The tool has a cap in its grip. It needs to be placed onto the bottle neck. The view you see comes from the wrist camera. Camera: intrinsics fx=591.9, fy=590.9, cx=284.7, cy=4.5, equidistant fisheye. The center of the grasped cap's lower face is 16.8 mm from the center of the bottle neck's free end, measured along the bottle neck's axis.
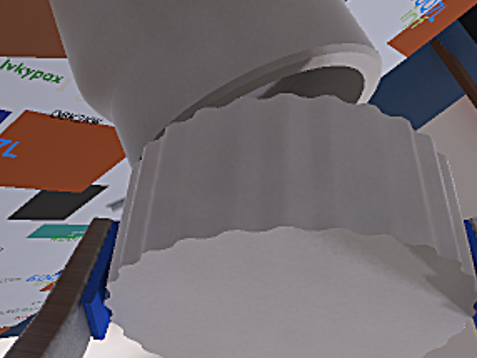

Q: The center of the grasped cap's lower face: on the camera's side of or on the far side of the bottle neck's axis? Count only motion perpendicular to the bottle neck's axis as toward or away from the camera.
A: camera's side

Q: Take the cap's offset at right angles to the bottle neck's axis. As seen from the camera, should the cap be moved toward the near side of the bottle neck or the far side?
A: far

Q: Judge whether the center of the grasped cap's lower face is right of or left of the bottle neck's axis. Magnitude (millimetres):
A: left, 3 mm

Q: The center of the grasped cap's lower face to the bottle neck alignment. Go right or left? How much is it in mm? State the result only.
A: right, 3 mm

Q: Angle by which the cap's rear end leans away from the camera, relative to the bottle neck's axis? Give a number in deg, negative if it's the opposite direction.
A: -27

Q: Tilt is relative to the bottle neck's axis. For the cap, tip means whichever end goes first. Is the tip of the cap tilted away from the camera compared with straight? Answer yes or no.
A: yes

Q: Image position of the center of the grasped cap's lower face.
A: (291, 210)

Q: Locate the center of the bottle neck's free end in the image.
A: (267, 135)

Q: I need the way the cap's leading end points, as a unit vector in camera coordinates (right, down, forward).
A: [0.00, -0.57, 0.82]

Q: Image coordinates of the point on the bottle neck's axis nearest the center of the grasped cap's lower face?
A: (306, 207)

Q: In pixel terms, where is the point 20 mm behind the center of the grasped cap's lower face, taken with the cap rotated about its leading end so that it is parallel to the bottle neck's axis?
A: (344, 304)

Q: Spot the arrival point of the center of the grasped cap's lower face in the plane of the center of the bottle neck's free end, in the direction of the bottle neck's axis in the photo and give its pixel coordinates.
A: (251, 134)
